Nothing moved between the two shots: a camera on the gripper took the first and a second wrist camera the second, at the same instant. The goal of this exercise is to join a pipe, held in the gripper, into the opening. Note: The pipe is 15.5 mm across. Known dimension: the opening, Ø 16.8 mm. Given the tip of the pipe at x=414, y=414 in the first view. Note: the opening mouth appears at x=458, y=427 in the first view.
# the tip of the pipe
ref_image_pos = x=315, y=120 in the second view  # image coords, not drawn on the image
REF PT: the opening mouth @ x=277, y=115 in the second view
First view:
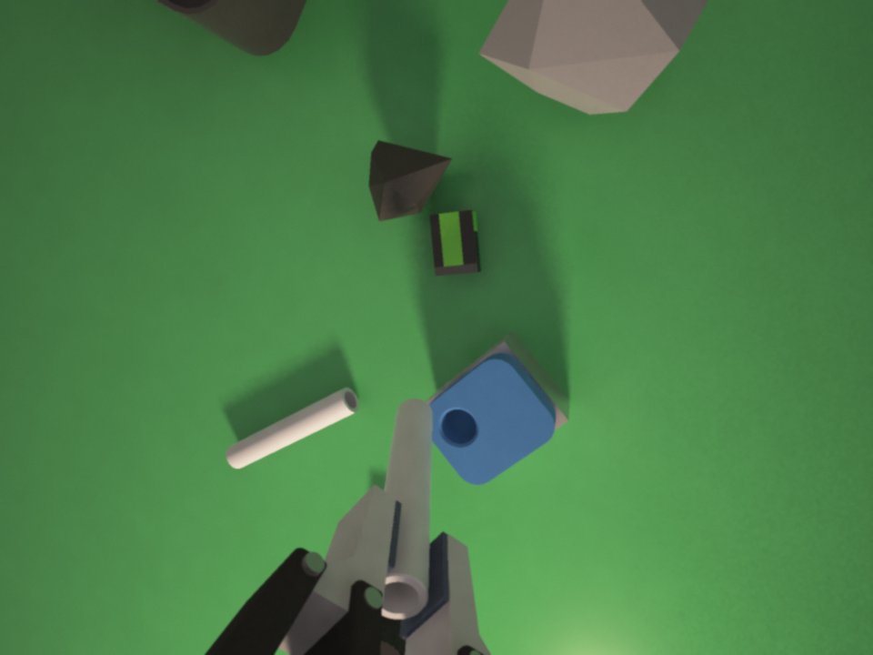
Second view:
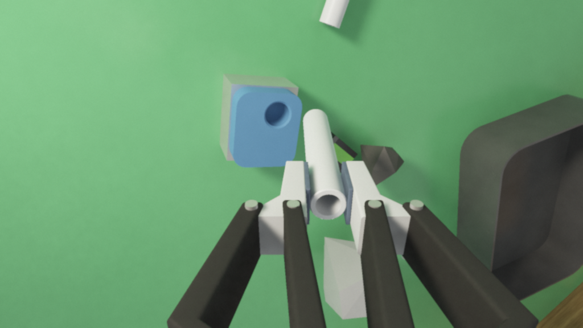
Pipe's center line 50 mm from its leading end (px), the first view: x=407, y=490
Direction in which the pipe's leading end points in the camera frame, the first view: [0.00, -0.34, 0.94]
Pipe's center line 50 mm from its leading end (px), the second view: x=321, y=157
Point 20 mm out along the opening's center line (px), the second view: x=287, y=125
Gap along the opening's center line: 20.7 mm
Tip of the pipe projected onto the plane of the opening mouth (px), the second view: x=303, y=110
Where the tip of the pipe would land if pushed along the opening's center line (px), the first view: x=428, y=400
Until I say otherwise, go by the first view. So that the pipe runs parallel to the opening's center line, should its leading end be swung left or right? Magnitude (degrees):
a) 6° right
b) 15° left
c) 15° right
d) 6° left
c
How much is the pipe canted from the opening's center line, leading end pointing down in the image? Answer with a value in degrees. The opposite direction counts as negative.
-11
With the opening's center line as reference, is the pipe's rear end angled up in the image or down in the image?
Down
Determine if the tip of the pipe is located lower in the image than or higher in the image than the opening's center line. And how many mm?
Higher, 11.6 mm
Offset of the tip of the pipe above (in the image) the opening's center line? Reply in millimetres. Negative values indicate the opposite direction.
11.6
